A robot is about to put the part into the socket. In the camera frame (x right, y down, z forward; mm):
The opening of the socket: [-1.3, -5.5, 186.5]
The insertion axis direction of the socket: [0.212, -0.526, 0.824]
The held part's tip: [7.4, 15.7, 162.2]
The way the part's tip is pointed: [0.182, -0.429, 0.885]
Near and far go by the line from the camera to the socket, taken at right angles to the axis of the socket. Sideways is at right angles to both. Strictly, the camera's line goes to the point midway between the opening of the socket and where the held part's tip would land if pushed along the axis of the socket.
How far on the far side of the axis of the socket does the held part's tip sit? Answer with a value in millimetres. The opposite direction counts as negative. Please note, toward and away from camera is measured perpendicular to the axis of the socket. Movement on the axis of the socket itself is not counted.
1
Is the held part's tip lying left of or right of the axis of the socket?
Right
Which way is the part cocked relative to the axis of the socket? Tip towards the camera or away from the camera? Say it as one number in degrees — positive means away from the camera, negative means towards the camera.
7
